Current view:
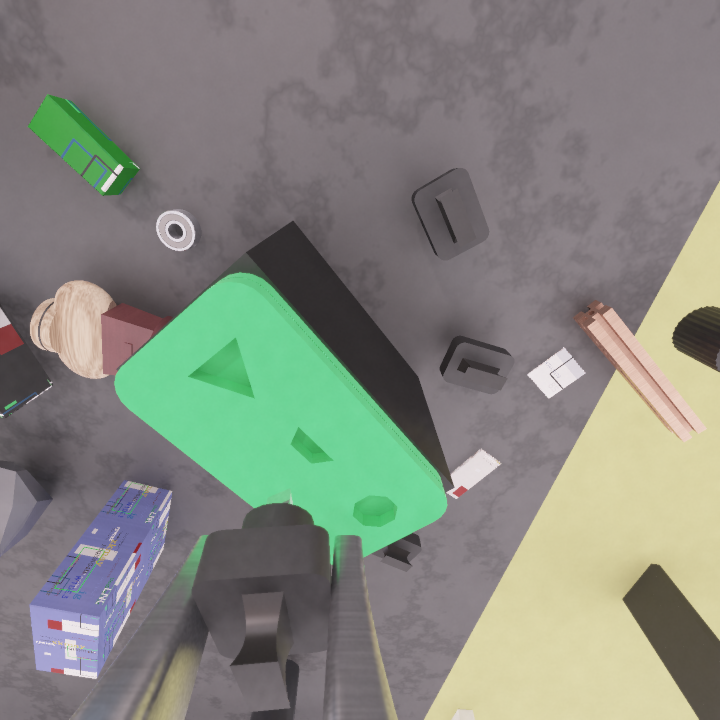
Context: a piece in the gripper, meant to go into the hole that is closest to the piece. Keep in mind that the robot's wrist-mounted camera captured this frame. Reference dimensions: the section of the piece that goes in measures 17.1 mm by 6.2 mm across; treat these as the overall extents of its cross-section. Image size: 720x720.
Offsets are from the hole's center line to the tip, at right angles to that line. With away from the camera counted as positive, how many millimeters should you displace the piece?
5 mm
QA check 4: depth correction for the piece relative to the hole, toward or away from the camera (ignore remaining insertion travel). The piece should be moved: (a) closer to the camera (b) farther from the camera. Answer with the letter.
b
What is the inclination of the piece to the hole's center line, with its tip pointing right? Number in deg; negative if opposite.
-5
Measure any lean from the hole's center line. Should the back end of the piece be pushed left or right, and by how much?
Left, 5°
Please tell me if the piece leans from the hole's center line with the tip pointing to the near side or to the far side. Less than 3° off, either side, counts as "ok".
Near side
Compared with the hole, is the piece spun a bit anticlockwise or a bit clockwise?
clockwise
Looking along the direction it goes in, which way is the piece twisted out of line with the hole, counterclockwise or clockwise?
It's twisted 38° clockwise out of line.
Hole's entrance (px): [308, 449]
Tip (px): [281, 508]
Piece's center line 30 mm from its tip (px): [267, 641]
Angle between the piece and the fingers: 7°
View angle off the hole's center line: 40°
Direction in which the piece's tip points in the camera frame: [-0.07, -0.54, 0.84]
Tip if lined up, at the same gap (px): [296, 522]
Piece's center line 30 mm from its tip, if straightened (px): [254, 634]
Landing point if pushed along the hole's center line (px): [297, 436]
